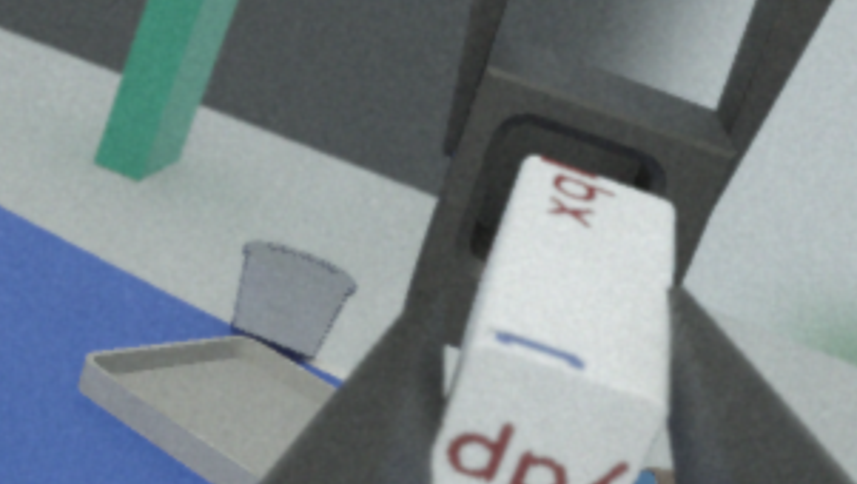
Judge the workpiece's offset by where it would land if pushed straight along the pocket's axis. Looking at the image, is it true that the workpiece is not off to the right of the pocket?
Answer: No

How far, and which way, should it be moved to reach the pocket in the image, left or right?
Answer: 2 mm left

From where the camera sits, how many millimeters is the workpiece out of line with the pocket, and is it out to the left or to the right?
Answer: 2 mm, to the right

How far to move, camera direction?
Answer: 5 mm away from the camera.

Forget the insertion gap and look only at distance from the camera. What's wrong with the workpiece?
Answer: Too close to the camera.

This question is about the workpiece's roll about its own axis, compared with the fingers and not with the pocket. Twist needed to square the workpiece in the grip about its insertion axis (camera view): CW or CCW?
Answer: CCW

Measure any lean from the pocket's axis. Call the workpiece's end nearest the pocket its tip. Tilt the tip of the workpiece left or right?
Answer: Left

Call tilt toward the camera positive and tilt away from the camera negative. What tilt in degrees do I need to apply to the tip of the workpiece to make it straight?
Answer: -8°

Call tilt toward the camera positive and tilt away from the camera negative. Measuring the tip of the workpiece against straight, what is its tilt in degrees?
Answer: +8°

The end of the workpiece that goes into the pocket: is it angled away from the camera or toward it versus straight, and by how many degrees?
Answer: Toward the camera, 8°
